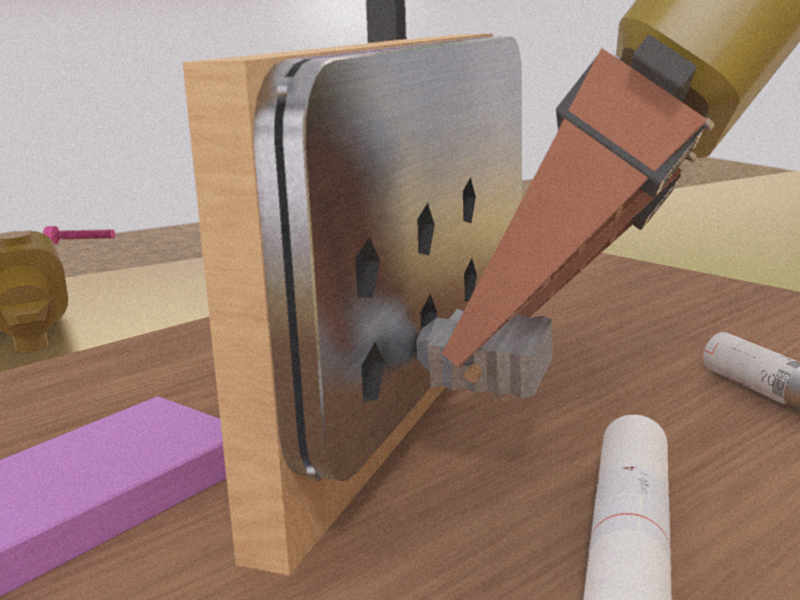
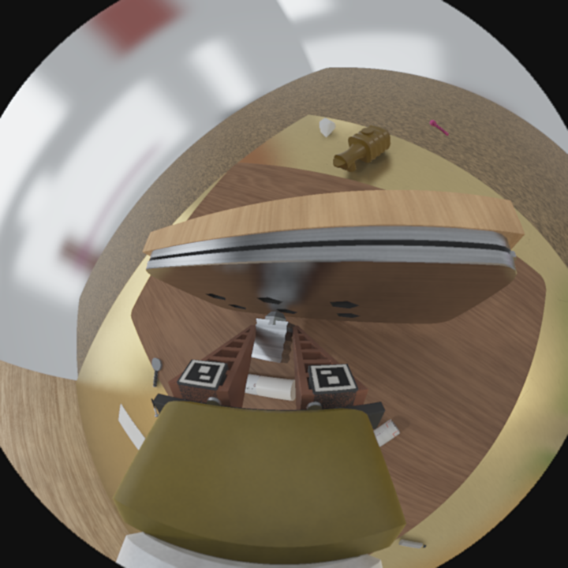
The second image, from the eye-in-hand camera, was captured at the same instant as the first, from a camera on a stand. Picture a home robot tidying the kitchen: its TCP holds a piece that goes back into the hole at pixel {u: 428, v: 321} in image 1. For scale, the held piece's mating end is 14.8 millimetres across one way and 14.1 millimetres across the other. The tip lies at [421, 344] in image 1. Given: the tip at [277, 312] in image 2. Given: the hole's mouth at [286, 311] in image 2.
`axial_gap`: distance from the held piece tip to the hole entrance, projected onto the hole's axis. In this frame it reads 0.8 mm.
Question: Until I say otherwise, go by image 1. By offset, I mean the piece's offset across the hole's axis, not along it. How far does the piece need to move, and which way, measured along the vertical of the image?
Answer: 6.8 mm toward the top

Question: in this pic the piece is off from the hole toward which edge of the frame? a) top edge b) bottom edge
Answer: b

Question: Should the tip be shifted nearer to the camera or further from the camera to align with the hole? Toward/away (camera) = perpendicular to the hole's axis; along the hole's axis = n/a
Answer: further

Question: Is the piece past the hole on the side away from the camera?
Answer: No

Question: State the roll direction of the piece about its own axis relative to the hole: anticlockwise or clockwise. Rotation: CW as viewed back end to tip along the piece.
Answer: anticlockwise
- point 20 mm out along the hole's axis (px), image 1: [496, 327]
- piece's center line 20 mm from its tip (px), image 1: [491, 351]
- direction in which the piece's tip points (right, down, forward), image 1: [-0.93, -0.07, 0.35]
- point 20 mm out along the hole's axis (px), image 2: [281, 340]
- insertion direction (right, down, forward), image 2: [0.16, -0.94, 0.31]
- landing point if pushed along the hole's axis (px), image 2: [277, 311]
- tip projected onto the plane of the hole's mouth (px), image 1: [418, 344]

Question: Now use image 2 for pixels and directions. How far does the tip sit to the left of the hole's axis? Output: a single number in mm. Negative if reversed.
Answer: 6.3

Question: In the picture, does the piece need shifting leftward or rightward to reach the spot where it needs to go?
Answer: It needs shifting rightward.
